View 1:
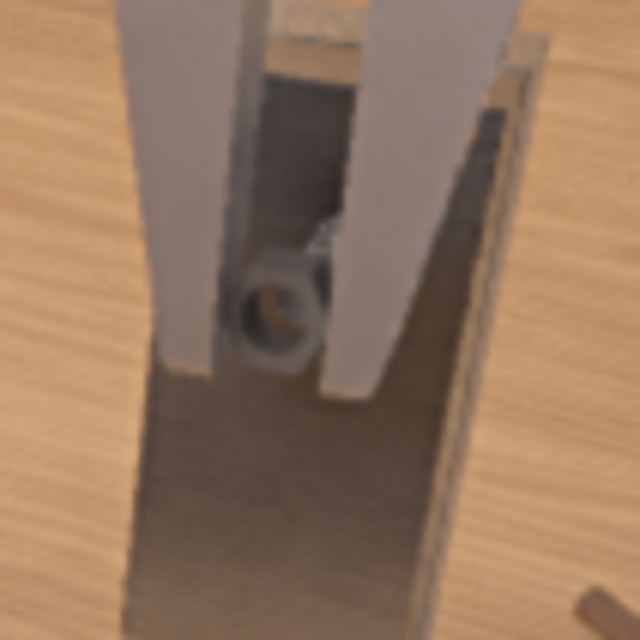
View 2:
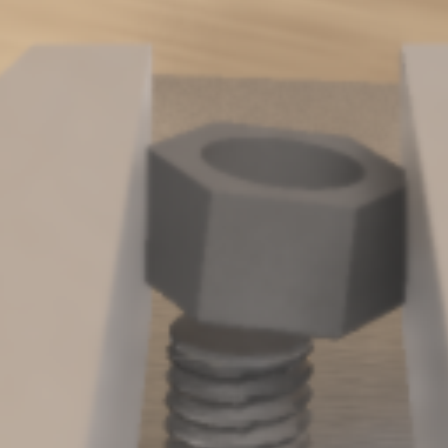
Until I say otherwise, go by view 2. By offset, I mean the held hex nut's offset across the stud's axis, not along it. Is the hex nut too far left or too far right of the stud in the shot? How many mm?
Right, 1.4 mm
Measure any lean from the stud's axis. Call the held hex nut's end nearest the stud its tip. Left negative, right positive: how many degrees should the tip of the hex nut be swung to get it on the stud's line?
5°
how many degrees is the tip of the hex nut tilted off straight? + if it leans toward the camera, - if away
+2°
